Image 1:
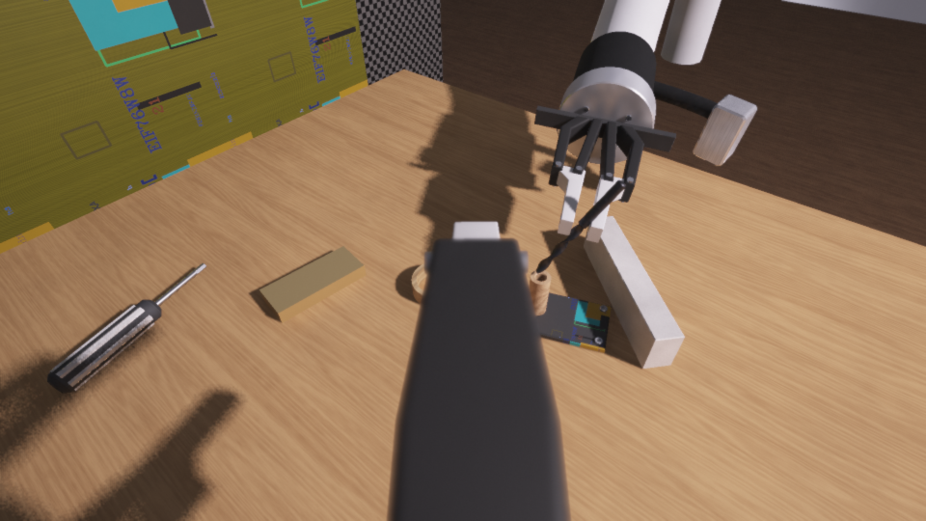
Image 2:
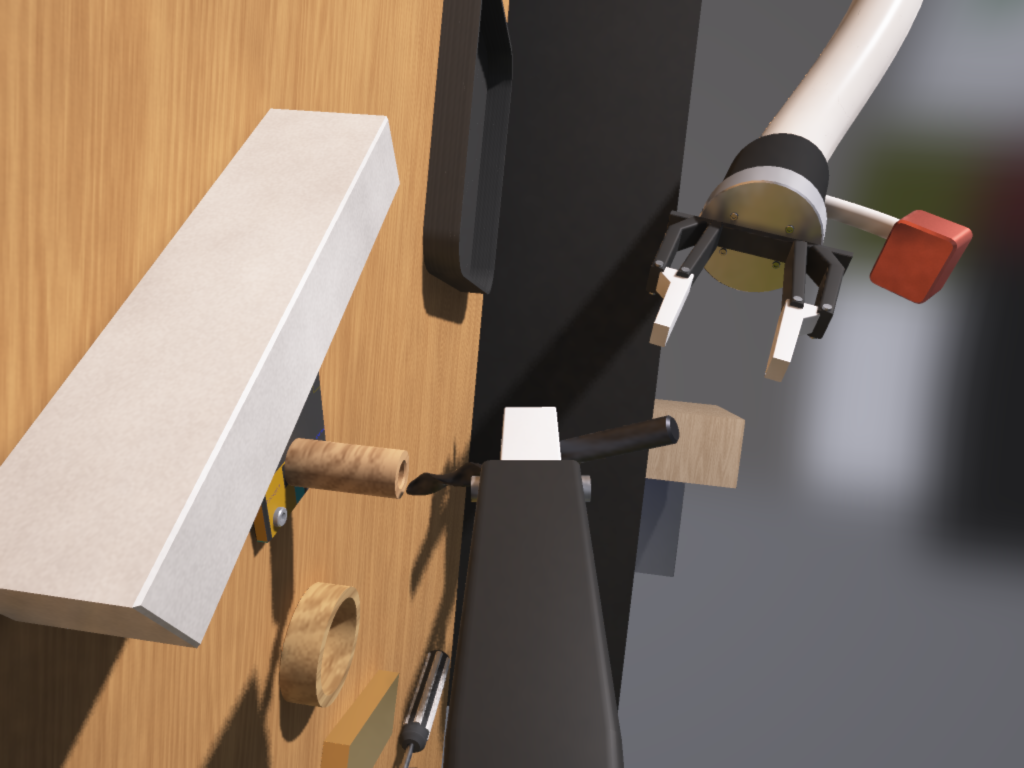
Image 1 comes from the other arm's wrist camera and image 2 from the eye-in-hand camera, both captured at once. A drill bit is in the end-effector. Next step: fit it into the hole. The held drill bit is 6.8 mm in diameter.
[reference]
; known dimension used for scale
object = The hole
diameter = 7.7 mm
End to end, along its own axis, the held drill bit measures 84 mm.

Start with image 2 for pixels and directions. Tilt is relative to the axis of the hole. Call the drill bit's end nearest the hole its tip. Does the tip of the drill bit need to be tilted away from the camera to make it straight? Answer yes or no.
no
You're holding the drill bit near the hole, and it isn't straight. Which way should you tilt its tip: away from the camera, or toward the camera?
toward
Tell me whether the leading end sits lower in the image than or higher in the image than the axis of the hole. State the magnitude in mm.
3.3 mm lower
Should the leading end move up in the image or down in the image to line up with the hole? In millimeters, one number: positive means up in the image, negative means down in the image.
3.3
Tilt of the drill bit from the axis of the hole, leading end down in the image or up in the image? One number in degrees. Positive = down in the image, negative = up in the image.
14
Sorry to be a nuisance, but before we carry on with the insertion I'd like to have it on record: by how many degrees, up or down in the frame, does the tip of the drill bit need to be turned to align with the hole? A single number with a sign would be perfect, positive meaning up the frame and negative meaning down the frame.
+14°
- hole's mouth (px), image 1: (540,277)
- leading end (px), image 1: (537,271)
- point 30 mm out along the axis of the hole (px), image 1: (545,245)
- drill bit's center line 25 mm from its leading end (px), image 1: (560,247)
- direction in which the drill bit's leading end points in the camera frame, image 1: [-0.55, 0.67, 0.50]
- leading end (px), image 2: (412,486)
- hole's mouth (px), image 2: (402,474)
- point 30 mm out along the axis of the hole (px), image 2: (499,486)
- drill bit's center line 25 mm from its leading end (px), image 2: (475,472)
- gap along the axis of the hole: 3.5 mm
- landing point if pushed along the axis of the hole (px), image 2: (401,485)
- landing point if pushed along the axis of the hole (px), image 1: (537,274)
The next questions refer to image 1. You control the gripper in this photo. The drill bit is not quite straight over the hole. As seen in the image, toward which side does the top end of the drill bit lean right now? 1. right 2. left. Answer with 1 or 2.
1
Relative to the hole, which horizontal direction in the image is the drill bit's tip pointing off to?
Left
